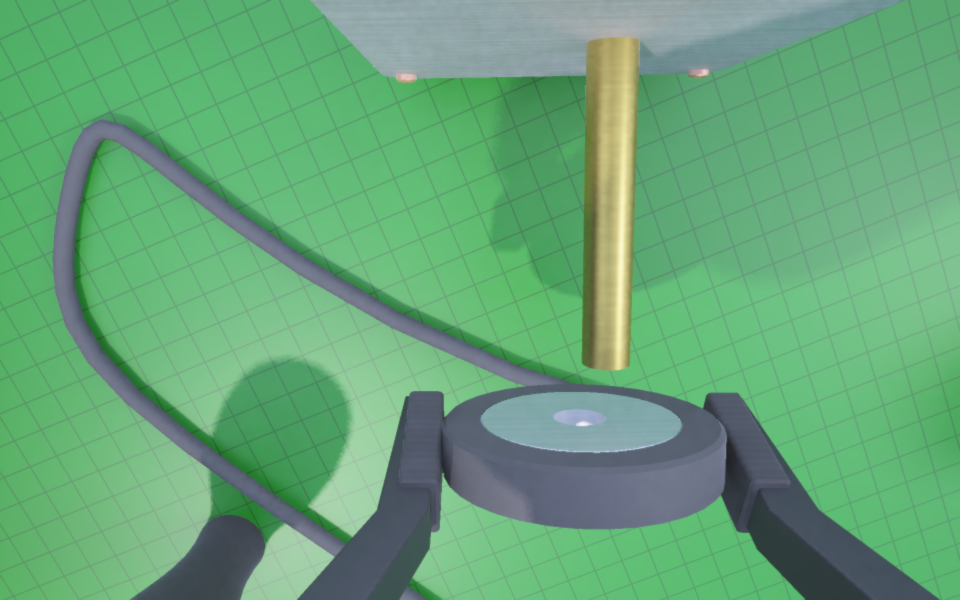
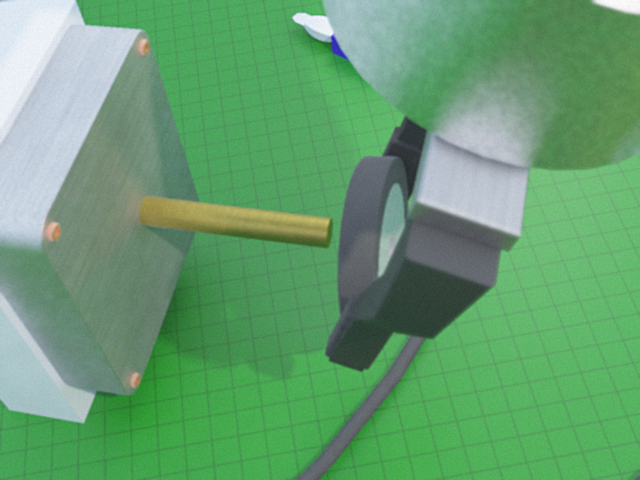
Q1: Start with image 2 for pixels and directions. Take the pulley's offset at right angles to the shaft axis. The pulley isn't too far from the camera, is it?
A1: No, it isn't.
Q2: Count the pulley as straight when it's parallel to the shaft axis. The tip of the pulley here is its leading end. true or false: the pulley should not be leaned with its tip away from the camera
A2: true
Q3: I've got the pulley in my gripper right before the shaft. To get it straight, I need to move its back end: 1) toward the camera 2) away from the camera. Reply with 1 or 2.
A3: 2
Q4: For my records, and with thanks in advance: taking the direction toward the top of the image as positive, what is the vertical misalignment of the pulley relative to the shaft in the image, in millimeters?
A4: -3.0 mm
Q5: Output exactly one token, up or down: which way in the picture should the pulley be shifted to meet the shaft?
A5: up
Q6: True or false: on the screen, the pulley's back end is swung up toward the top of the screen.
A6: True
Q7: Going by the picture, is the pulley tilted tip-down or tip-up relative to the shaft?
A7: tip-down
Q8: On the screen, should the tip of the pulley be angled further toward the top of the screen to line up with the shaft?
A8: Yes
